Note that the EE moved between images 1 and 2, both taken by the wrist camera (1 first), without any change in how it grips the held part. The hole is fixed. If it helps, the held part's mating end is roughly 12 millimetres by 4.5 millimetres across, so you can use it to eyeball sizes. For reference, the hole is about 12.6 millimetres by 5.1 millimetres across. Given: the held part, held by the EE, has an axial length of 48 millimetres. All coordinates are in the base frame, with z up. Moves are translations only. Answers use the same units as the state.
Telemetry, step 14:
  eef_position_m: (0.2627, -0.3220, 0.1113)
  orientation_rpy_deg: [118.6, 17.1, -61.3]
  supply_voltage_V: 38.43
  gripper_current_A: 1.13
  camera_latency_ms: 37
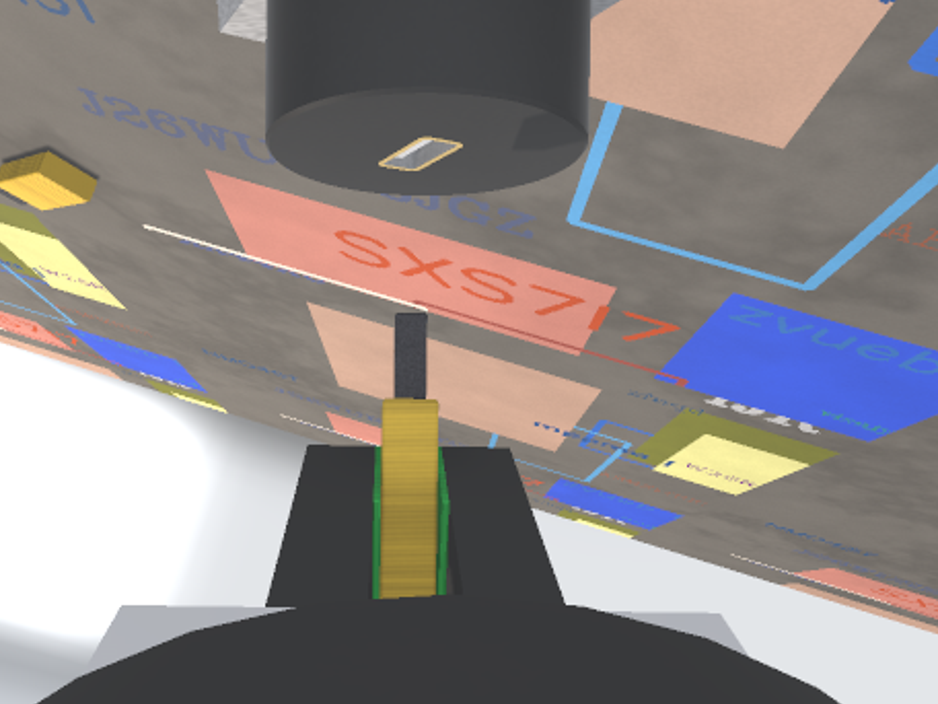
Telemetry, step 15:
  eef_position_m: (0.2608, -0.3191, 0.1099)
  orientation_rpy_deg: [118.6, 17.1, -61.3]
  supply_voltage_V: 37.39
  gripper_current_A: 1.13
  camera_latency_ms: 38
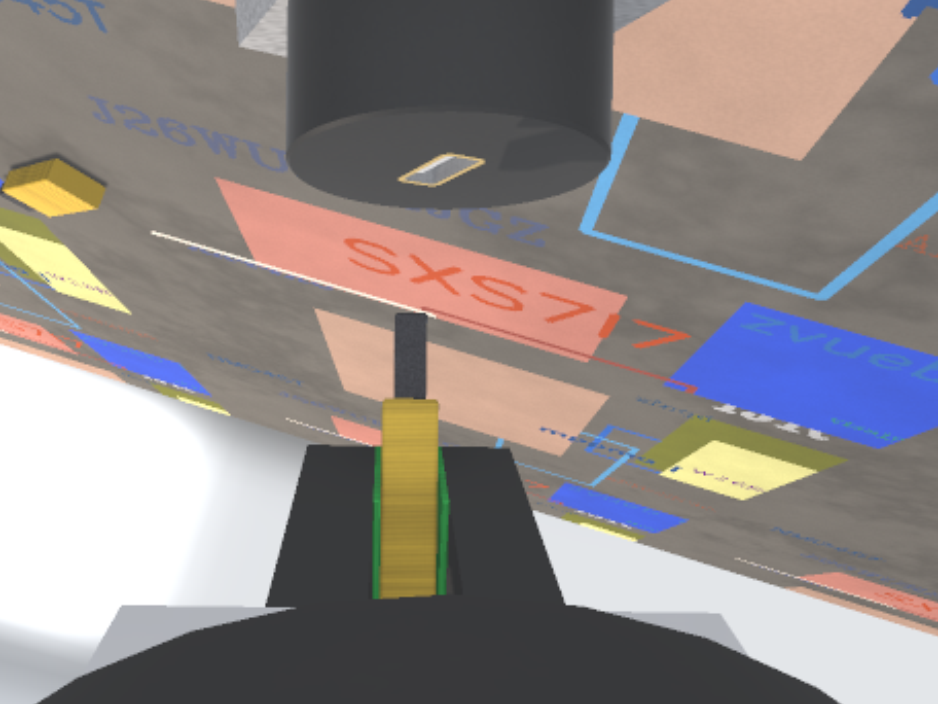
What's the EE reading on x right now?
0.2608 m

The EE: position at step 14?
(0.2627, -0.3220, 0.1113)
